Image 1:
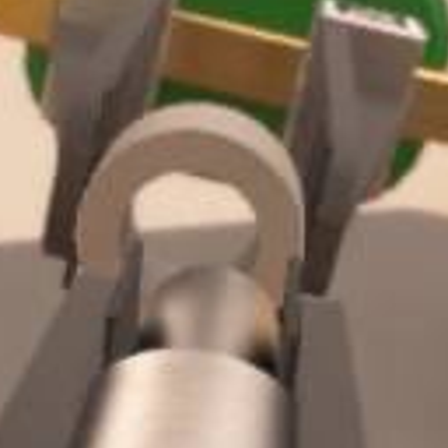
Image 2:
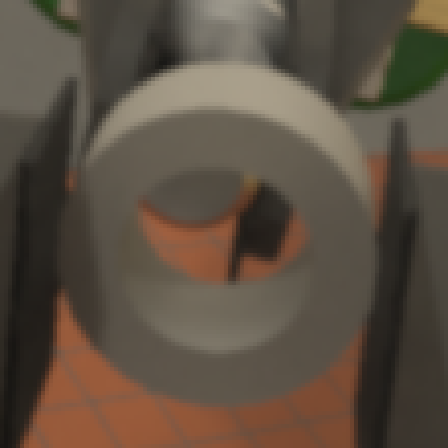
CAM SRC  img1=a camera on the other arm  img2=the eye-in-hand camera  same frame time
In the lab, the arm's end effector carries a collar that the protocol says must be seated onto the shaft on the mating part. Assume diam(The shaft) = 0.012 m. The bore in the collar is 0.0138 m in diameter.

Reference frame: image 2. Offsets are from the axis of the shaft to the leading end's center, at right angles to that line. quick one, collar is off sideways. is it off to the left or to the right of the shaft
to the right
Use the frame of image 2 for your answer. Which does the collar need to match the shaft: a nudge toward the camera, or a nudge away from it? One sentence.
It needs a nudge away from the camera.
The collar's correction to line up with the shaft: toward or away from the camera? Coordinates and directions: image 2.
Away
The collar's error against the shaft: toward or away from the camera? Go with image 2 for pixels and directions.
Toward
